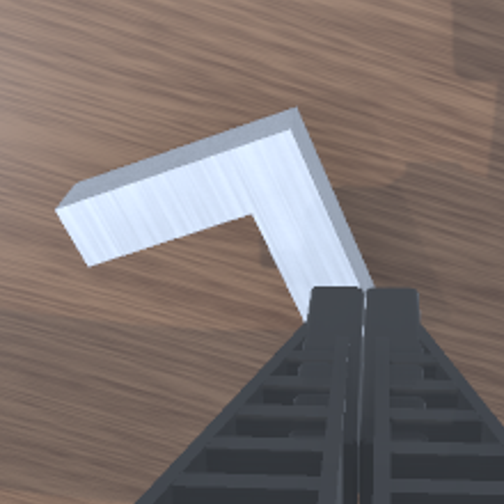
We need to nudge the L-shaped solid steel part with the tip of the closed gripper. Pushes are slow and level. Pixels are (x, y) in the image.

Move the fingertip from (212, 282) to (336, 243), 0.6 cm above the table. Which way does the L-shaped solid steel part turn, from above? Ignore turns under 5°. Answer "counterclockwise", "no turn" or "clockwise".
counterclockwise
